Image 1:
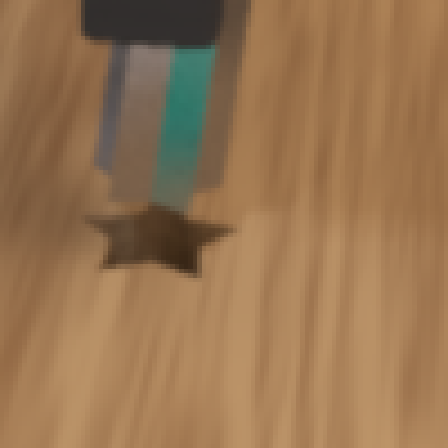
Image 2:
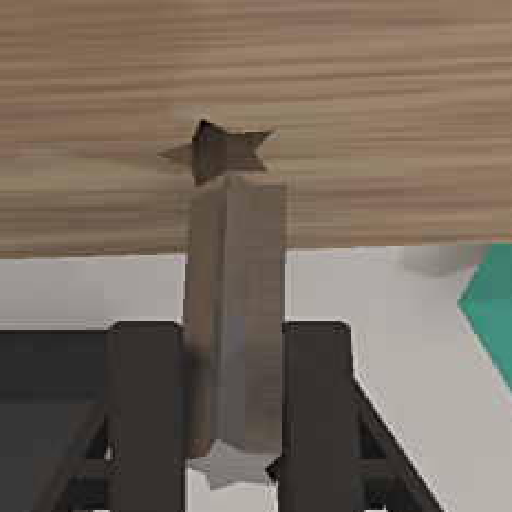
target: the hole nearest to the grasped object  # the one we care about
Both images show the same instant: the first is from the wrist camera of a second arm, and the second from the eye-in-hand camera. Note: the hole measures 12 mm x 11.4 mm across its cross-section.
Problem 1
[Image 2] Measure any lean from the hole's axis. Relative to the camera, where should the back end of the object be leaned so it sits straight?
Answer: Away from the camera
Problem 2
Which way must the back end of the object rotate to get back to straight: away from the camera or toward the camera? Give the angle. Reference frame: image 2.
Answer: Away from the camera, 6°
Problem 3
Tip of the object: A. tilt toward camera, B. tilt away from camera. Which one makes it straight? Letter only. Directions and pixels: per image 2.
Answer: A
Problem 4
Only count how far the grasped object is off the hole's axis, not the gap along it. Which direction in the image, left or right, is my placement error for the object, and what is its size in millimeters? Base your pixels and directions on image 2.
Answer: Right, 1.8 mm
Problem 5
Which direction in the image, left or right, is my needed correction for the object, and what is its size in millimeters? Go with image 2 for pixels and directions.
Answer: Left, 1.8 mm
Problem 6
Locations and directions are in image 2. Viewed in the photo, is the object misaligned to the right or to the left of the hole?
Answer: Right
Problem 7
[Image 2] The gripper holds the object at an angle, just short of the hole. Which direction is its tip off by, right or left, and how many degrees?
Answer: Right, 6 degrees
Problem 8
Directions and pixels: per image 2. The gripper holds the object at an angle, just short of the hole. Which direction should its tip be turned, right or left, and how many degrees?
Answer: Left, 6 degrees
